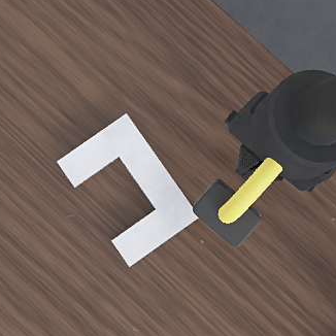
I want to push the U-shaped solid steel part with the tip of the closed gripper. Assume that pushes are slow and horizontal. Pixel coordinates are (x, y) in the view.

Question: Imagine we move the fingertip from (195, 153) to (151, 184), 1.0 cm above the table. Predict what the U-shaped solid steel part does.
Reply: It slides, and turns clockwise by about 5° (seen from above).
